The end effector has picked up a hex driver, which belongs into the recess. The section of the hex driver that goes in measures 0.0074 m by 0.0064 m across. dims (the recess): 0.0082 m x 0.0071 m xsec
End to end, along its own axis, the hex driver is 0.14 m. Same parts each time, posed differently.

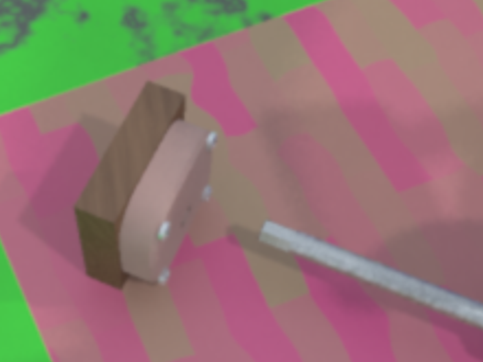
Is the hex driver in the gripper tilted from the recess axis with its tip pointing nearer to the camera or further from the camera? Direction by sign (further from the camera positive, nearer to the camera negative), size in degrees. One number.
0
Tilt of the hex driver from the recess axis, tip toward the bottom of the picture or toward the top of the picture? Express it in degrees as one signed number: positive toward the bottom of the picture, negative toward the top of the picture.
0

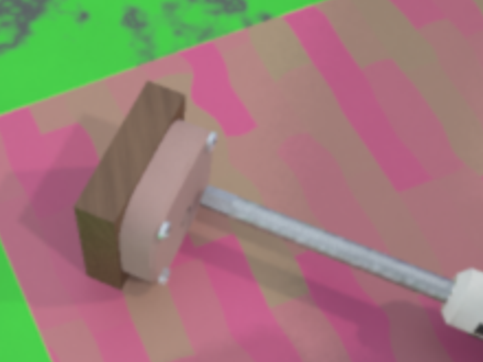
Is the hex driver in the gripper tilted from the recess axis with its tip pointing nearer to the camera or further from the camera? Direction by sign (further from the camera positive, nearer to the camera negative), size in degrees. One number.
0
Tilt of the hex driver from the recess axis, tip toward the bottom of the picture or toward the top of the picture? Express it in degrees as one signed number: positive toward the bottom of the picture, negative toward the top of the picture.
0

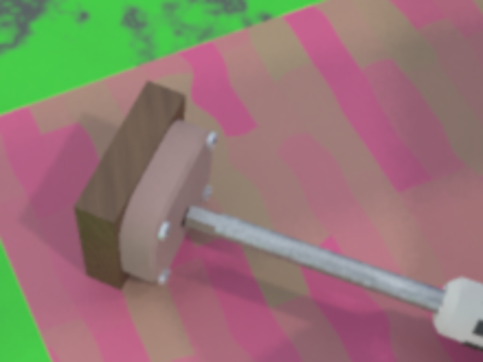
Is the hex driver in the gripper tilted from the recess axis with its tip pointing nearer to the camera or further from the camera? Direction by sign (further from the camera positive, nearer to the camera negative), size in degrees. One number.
-2
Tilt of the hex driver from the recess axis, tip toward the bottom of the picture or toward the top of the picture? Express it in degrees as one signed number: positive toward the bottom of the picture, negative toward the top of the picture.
2

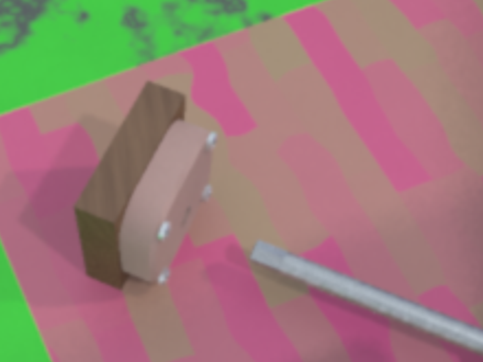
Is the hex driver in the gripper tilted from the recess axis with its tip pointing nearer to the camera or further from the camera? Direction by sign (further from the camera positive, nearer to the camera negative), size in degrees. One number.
0
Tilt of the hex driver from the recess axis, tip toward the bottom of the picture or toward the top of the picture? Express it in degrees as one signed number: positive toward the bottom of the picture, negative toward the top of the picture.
0
